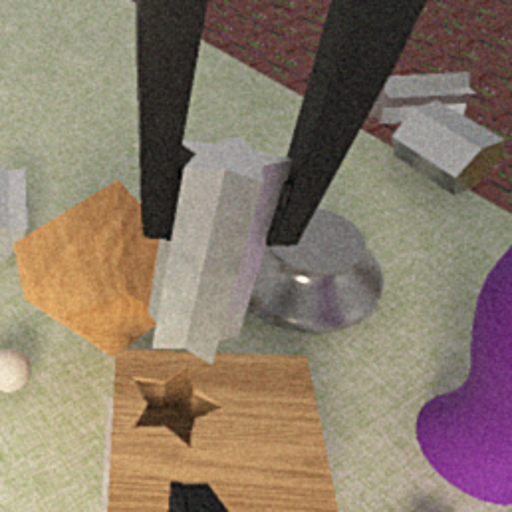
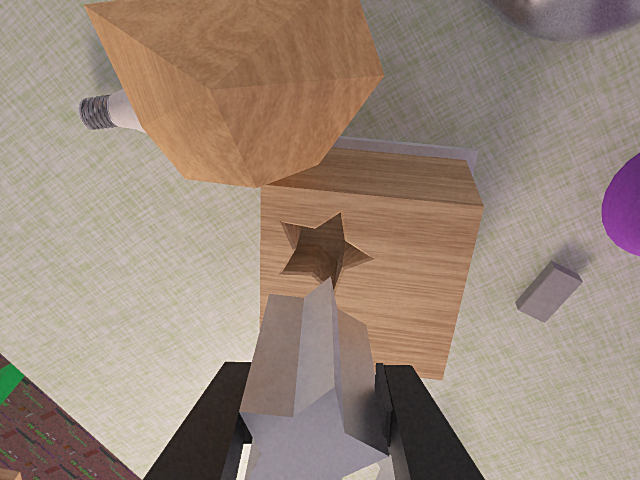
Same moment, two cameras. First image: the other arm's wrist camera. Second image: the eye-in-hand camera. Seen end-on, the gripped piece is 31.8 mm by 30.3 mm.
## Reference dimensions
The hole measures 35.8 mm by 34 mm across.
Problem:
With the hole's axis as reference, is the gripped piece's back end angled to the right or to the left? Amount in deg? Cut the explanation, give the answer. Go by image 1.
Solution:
3 deg right
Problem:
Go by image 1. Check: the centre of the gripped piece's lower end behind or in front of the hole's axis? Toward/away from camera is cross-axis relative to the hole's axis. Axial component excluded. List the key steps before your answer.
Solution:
Image 1: leading end at (189, 332), hole at (173, 403)
Image 2: leading end at (312, 323), hole at (321, 253)
Let g be the gap along the axis, d the offset away from image 1's camera, and s the offset to the right in image 1
s ≈ 1.5 mm
In image 1 it looks 24.6 mm out along the axis: 0.53 g + 0.85 d - 0.01 s = 24.6
In image 2 it looks 22.2 mm out along the axis: 0.52 g - 0.85 d + 0.05 s = 22.2
Solving: g = 44.5 mm, d = 1.2 mm
Answer: behind
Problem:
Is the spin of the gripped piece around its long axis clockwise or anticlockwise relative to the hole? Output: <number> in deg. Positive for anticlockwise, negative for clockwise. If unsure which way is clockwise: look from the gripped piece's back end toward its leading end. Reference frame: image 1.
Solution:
+3
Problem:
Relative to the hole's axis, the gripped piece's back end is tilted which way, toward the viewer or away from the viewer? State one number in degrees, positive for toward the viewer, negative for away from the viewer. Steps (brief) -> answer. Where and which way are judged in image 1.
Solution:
Leading end at (189, 332)
50 mm back along its center line: (222, 191)
If it were straight, that would be at (210, 213)
The difference has a component of 27.0 px away from the viewer
At about 2.35 px/mm, that's 27.0 / 2.35 = 11.5 mm
Its back end leans asin(11.5 / 50) = 13° that way, so its leading end points toward the viewer
Answer: -13
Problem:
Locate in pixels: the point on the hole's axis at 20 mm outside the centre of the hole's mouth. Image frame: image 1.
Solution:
(177, 375)
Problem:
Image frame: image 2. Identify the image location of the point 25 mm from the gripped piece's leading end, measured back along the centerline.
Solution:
(311, 365)
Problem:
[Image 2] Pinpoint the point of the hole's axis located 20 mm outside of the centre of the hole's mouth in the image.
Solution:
(316, 281)
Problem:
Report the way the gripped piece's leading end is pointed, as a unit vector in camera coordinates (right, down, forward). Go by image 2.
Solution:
[0.01, -0.29, 0.96]
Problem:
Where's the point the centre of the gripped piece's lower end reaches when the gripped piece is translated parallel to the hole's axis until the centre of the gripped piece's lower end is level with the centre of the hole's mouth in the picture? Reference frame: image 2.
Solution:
(326, 251)
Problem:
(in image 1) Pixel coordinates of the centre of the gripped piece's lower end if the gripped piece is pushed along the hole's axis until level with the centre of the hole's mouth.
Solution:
(177, 401)
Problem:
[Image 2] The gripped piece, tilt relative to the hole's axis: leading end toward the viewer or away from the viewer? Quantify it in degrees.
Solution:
13 deg away
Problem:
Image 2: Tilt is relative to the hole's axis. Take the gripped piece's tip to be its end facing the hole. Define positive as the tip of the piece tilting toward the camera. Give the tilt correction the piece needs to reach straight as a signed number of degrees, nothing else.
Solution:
13
